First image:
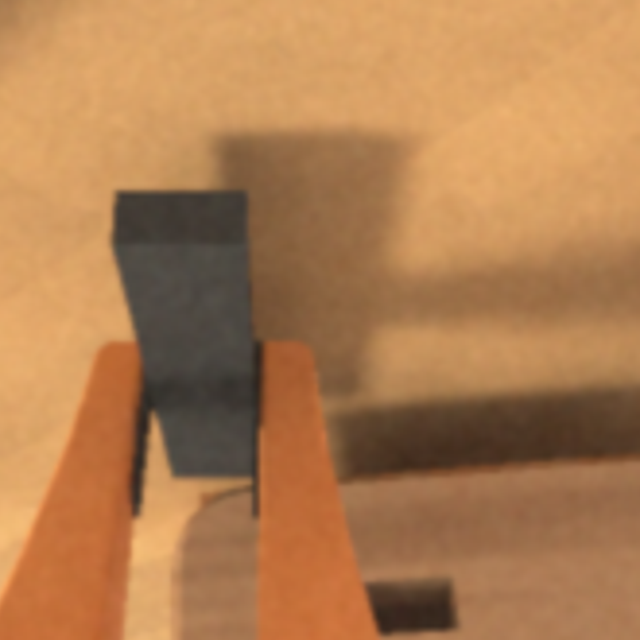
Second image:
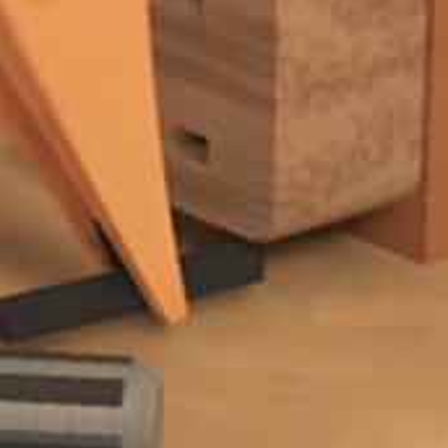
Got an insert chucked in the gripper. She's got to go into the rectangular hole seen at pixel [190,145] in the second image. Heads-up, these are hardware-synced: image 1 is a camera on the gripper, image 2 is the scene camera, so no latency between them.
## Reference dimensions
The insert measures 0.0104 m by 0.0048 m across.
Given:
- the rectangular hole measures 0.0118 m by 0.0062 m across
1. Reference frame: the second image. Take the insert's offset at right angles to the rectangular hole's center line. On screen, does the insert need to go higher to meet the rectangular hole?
Yes
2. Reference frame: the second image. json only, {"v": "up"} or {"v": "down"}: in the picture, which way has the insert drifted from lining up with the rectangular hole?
{"v": "down"}
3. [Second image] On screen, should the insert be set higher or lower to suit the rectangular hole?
higher
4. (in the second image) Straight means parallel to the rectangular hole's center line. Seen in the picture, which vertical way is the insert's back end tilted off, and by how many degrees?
Up, 3°
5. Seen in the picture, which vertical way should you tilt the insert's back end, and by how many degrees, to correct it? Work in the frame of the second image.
Down, 3°
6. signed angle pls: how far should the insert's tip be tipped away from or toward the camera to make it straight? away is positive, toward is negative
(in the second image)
+5°
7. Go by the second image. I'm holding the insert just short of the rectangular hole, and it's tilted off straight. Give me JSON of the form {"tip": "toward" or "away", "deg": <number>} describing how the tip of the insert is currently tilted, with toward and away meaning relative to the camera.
{"tip": "toward", "deg": 5}
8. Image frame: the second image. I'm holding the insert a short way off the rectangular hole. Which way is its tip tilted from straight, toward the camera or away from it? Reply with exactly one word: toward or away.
toward
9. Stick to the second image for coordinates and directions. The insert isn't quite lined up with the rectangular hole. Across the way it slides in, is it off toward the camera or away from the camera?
toward
